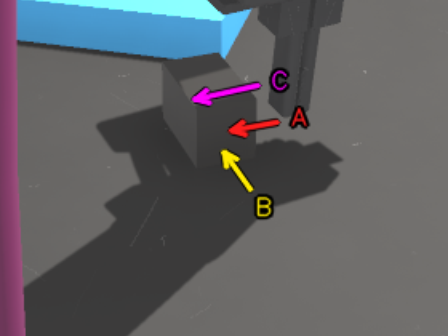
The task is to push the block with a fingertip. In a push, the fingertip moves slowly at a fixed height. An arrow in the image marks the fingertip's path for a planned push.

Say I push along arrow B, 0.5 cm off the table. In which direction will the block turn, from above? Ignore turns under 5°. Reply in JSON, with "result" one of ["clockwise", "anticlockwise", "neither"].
{"result": "neither"}
